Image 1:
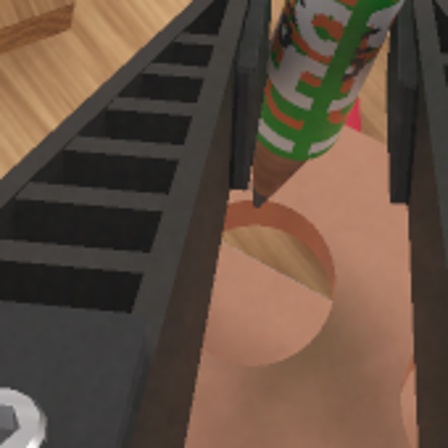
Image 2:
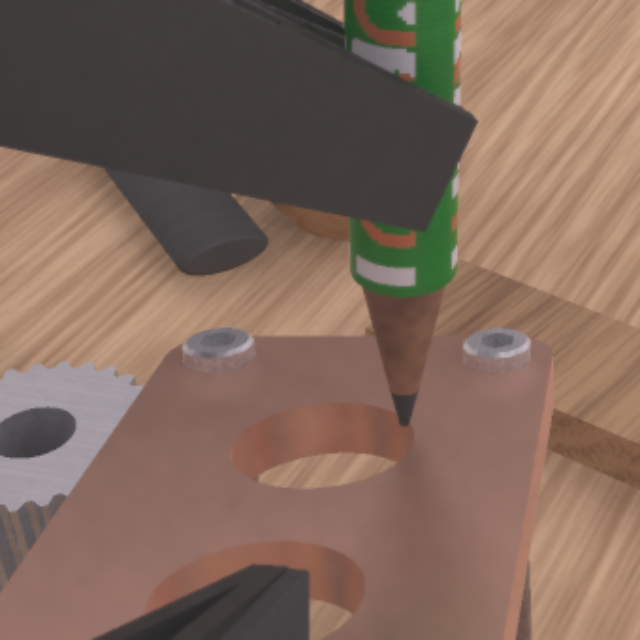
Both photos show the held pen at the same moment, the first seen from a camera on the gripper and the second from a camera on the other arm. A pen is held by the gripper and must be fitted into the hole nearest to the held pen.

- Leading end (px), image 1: (256, 203)
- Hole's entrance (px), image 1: (253, 278)
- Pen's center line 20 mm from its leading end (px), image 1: (301, 99)
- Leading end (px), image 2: (404, 423)
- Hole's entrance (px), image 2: (323, 443)
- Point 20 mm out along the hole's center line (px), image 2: (306, 237)
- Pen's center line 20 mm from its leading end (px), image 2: (403, 241)
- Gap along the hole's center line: 0.2 mm
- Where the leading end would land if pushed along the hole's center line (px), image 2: (404, 425)
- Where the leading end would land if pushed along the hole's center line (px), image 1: (256, 204)
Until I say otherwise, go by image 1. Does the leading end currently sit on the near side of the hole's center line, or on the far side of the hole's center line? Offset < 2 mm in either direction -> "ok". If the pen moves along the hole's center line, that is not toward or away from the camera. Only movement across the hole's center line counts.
Far side
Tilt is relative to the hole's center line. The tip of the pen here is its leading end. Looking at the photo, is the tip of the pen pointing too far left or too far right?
It's pointing too far left.
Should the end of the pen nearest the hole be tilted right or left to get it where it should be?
right
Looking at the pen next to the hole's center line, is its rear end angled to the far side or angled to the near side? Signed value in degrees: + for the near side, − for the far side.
1
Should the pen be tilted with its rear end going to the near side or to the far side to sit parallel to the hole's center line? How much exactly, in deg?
Far side, 1°
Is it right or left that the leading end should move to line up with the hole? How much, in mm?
Left, 0.3 mm
